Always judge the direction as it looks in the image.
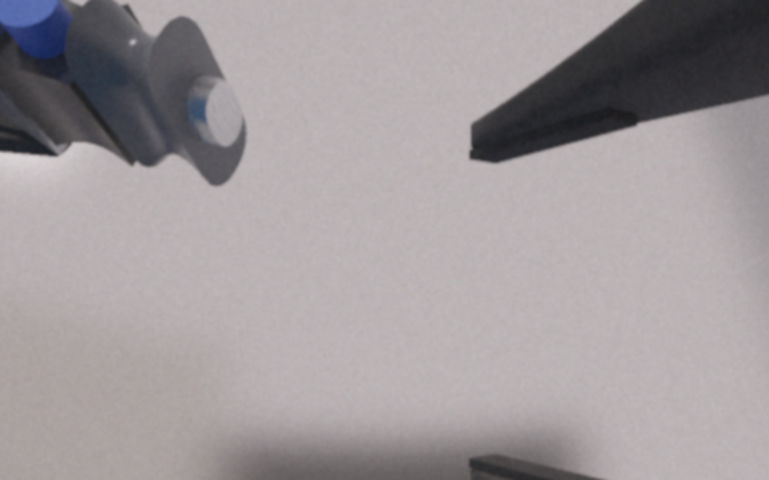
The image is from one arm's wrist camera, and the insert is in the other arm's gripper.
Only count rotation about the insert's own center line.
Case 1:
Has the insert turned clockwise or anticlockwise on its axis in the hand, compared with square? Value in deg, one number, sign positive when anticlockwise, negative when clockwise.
17
